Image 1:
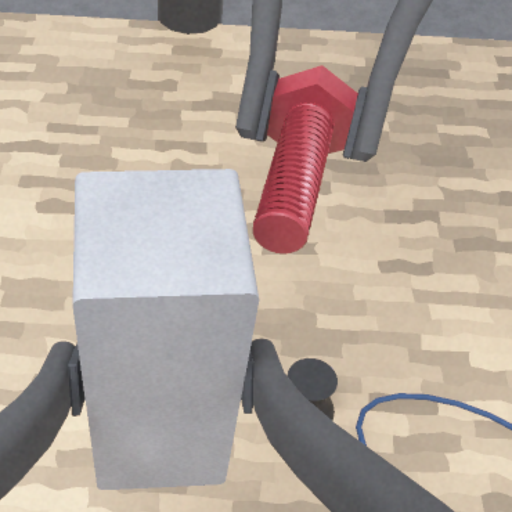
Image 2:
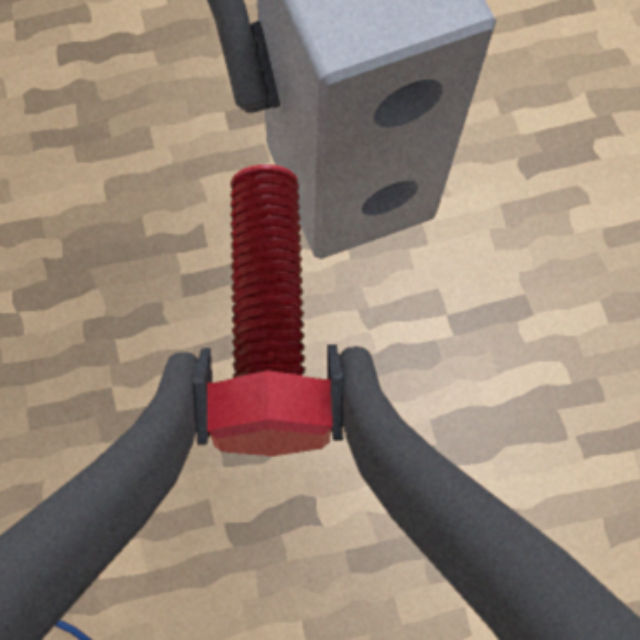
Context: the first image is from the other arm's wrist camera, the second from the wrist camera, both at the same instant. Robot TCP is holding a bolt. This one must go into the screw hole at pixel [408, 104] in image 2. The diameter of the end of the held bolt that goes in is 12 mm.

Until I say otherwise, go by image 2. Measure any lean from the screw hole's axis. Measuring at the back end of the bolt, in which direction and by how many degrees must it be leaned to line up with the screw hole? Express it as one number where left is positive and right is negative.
-18°
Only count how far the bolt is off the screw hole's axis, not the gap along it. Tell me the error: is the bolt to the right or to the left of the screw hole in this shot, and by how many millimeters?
To the left, 27 millimeters
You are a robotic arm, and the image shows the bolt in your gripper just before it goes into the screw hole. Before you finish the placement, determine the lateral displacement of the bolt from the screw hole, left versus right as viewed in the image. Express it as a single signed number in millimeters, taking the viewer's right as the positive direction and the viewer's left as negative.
-27 mm
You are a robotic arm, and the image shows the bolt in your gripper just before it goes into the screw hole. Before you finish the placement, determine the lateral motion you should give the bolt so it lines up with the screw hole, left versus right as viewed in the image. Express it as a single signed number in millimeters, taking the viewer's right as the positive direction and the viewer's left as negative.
+27 mm
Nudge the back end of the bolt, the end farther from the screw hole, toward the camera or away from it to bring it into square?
Away from it
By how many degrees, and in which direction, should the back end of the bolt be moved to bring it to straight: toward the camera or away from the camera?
5°, away from the camera
